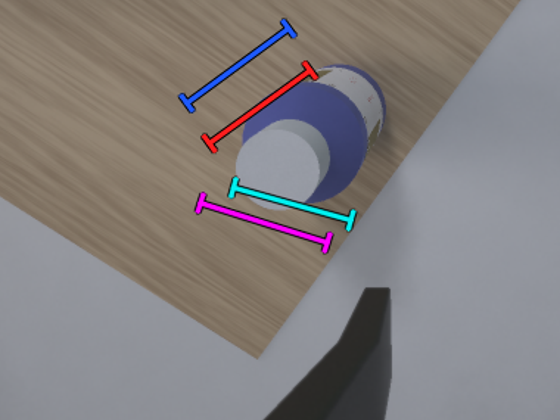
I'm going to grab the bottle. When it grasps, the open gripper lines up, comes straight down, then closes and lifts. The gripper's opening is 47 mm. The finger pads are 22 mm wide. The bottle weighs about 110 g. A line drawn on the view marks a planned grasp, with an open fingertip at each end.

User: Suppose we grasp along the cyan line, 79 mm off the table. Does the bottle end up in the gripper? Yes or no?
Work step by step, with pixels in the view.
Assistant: Open fingertips: [233, 187] and [350, 220]
Way in: clear.
The fingers overlap it by 28 mm from their tips.
They meet a corner or a slope.
That's too steep for friction to hold.
Answer: No
